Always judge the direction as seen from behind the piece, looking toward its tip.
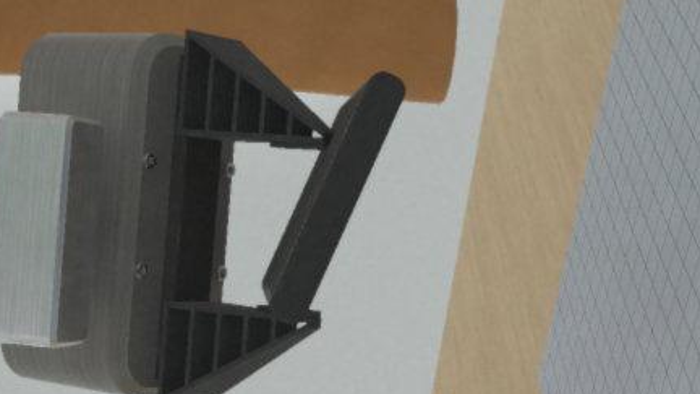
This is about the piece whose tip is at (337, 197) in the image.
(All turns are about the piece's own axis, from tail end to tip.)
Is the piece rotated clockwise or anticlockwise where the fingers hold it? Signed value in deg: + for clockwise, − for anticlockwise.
-20
